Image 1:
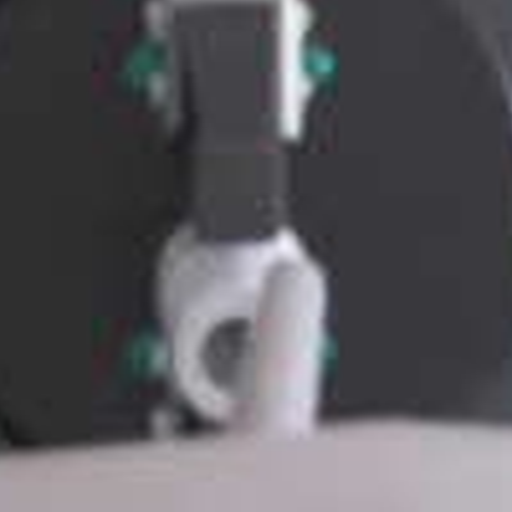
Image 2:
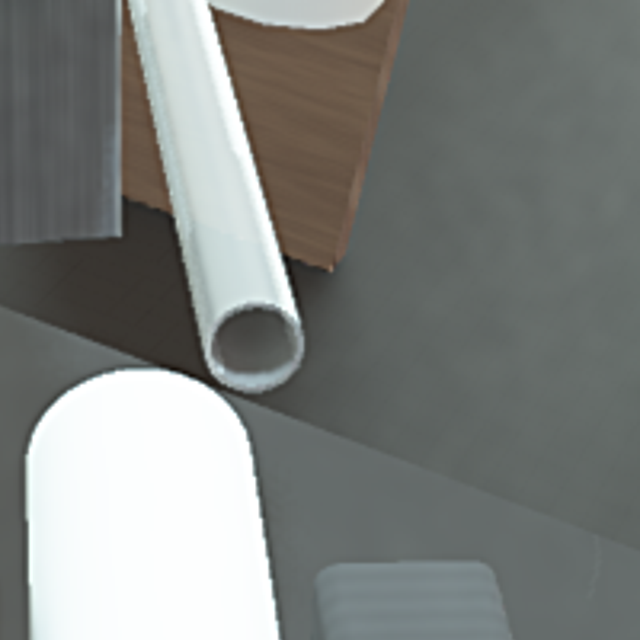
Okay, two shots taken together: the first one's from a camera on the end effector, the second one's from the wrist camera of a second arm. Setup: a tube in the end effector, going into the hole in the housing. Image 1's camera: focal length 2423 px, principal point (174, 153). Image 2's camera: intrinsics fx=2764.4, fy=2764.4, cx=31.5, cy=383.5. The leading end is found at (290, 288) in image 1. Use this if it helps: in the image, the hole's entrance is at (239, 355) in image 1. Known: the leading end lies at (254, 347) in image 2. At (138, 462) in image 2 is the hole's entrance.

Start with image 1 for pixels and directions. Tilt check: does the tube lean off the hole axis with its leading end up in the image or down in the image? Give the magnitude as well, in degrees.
2° up
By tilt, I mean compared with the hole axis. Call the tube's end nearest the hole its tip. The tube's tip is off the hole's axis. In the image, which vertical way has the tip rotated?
Up
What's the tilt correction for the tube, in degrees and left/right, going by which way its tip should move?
4° left
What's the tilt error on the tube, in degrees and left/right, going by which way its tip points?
4° right
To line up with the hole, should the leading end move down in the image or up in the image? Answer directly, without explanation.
Down
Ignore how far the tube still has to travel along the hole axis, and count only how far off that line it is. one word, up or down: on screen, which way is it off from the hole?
up
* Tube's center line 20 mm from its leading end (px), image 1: (282, 338)
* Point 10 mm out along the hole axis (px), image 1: (242, 379)
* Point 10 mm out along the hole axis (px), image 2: (128, 358)
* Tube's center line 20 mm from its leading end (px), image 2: (214, 187)
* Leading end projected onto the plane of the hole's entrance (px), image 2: (261, 391)
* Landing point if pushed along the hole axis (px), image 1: (288, 280)
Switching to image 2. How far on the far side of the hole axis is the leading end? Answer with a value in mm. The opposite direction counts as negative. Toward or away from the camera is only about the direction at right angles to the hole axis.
-3.1
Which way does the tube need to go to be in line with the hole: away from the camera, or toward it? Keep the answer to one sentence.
It needs to go away from the camera.
